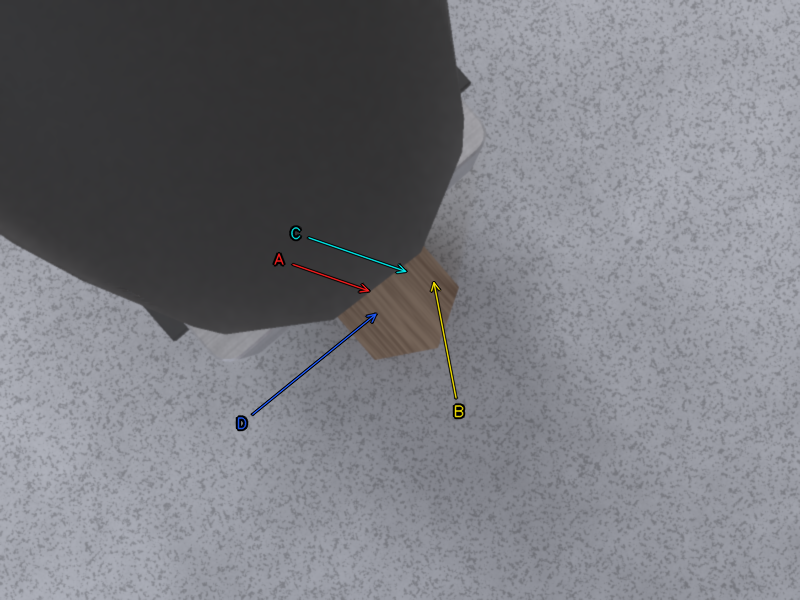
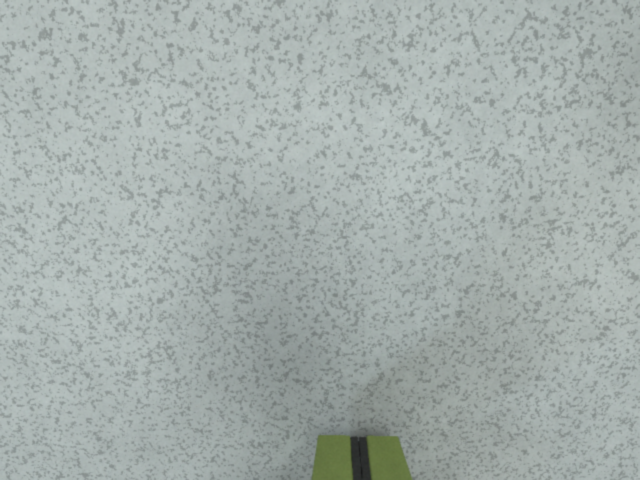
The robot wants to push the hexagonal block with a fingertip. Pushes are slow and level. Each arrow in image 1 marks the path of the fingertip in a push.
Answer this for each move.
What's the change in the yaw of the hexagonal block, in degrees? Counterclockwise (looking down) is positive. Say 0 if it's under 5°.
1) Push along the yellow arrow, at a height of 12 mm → 39
